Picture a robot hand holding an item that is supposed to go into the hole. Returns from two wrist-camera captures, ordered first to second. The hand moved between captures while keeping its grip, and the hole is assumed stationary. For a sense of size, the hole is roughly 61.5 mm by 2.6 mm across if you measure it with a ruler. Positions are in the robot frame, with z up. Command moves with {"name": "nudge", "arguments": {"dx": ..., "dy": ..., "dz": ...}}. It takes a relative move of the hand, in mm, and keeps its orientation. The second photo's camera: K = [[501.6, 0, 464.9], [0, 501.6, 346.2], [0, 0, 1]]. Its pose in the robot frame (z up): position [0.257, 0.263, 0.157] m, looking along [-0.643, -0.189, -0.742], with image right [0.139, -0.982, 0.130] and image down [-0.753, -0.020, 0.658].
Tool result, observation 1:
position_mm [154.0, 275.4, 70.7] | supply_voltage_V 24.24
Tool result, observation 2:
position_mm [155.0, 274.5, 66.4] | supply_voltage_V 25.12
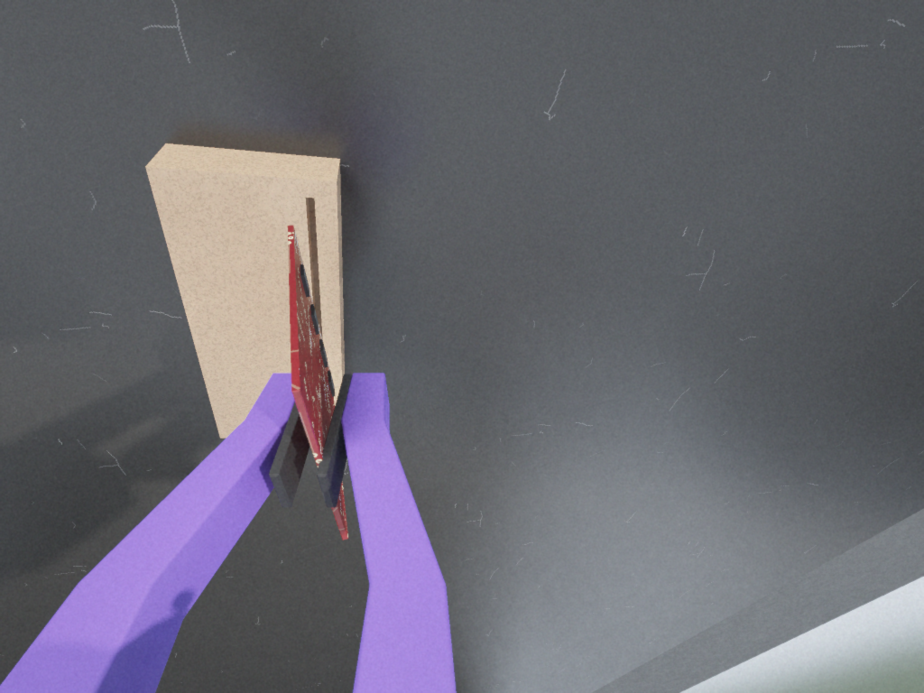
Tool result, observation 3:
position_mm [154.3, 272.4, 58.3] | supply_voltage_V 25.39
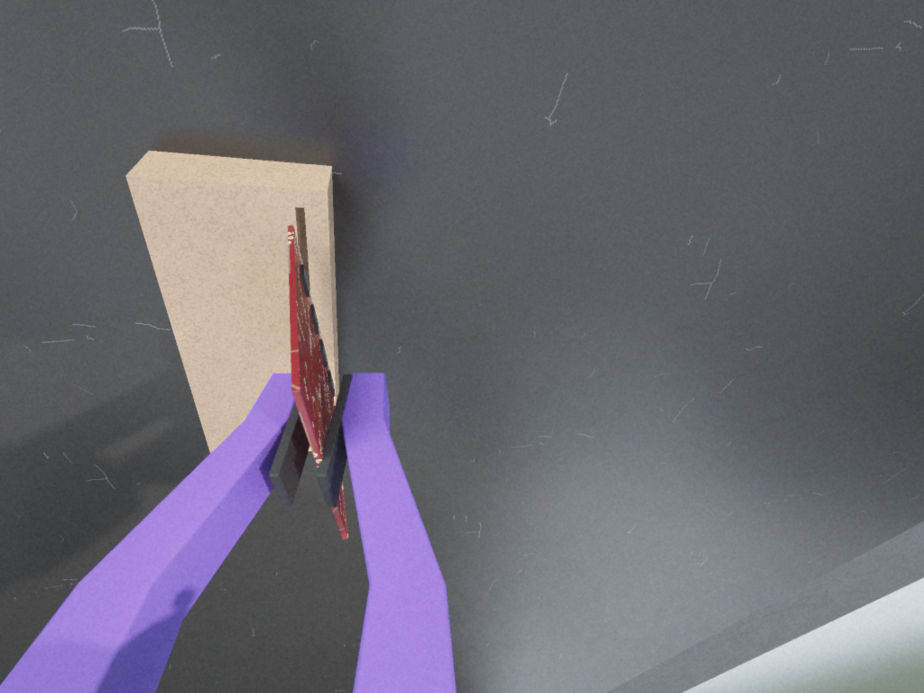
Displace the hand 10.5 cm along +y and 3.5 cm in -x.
{"name": "nudge", "arguments": {"dx": -35.0, "dy": 105.0, "dz": 0.0}}
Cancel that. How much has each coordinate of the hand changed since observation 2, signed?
[-0.7, -2.1, -8.1]
